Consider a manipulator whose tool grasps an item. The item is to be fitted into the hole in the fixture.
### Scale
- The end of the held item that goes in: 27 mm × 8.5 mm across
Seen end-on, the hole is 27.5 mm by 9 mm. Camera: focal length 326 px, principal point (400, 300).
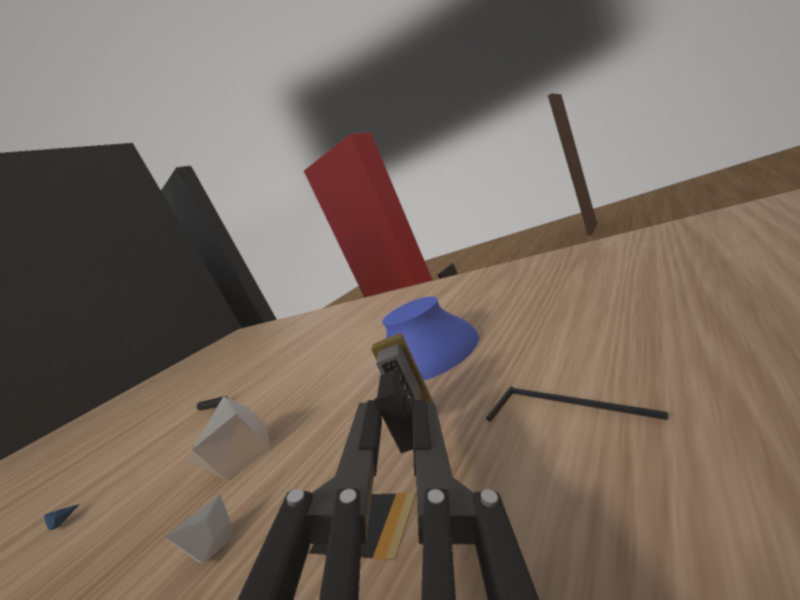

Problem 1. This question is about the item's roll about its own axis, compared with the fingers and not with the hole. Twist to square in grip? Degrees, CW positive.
+23°
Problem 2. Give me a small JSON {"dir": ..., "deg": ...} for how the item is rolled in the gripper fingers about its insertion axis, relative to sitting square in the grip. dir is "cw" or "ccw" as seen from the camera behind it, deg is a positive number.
{"dir": "ccw", "deg": 23}
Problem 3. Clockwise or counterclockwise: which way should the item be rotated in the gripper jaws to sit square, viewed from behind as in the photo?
Clockwise
